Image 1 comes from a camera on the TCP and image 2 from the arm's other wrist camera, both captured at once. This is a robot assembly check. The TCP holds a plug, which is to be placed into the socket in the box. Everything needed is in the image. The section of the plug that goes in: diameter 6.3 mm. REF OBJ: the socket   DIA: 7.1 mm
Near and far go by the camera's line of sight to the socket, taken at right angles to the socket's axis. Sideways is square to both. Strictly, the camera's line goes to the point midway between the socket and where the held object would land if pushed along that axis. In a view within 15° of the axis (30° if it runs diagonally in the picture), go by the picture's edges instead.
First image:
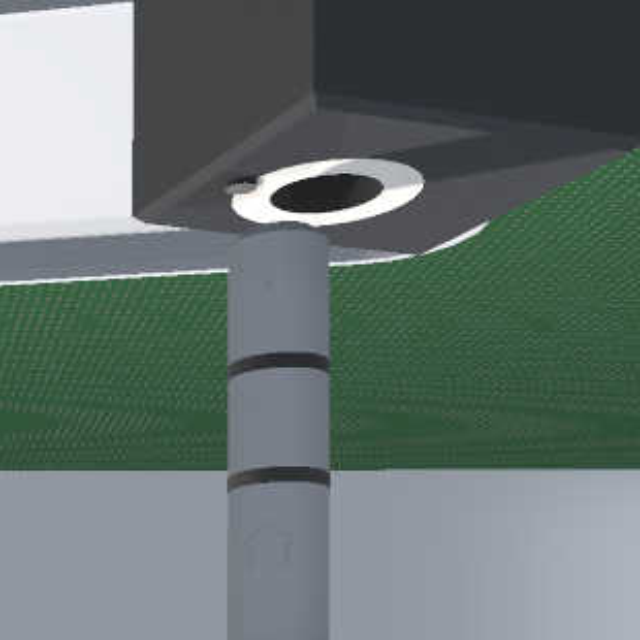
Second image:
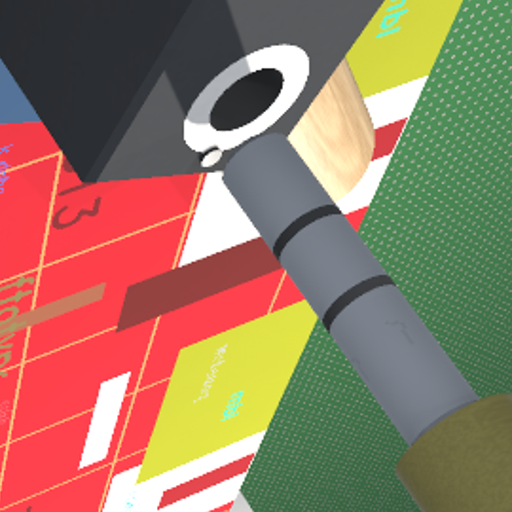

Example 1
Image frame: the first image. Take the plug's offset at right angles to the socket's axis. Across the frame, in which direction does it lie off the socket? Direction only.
left
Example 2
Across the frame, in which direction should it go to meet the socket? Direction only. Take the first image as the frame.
right
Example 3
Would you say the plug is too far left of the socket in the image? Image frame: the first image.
Yes
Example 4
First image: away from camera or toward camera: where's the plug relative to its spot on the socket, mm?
toward camera, 1 mm
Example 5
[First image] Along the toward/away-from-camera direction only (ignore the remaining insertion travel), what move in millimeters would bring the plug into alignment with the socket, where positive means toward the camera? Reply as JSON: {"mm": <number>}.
{"mm": -1}
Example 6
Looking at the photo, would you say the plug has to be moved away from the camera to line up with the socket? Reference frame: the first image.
Yes
